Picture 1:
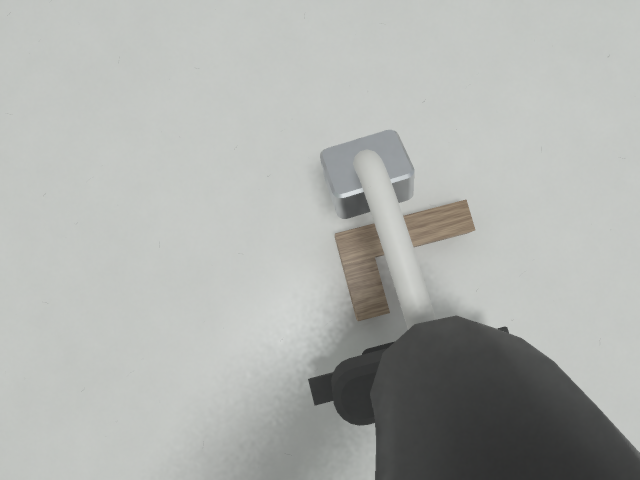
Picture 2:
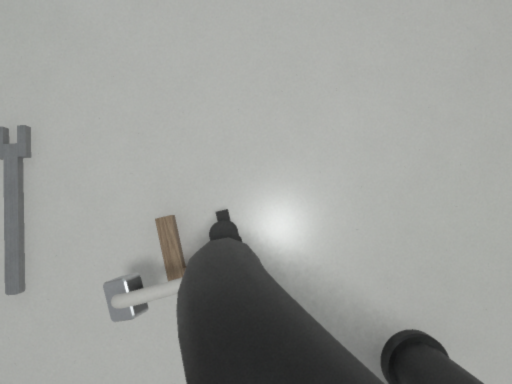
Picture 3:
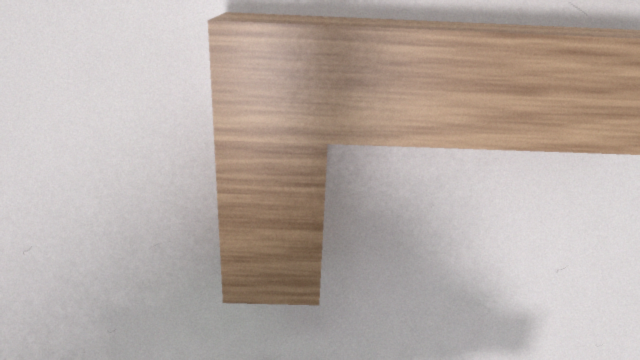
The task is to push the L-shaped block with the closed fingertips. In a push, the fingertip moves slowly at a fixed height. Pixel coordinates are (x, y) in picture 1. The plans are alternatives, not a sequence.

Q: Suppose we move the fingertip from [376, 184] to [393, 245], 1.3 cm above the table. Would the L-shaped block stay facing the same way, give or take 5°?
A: Yes

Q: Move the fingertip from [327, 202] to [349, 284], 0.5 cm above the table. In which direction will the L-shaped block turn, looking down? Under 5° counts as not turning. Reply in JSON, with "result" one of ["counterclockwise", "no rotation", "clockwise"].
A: {"result": "counterclockwise"}

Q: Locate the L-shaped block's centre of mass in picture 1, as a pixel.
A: [392, 249]
